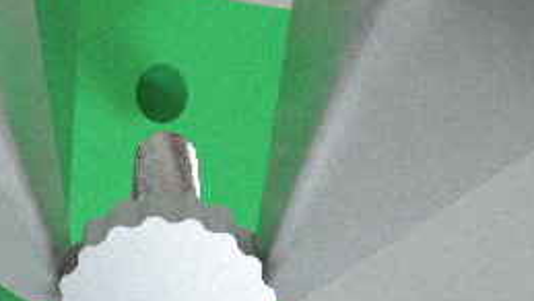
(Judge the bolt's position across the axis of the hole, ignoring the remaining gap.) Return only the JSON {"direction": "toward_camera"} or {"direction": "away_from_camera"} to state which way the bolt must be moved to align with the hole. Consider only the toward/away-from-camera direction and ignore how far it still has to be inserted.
{"direction": "away_from_camera"}

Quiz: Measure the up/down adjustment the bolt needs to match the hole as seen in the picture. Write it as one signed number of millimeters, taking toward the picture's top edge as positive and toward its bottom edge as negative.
+11 mm

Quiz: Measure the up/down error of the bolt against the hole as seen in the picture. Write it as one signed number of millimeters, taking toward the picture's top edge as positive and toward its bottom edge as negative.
-11 mm

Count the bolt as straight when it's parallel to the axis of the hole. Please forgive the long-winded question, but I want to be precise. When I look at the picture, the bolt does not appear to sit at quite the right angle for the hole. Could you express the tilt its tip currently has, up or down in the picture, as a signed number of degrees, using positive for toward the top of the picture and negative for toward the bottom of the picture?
+15°

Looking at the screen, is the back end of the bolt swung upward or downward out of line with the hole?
downward

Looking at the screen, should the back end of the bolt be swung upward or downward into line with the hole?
upward

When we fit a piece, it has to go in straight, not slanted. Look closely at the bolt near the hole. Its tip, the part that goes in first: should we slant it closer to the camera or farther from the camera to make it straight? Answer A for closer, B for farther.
A

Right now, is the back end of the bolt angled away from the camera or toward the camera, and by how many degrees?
Toward the camera, 26 degrees
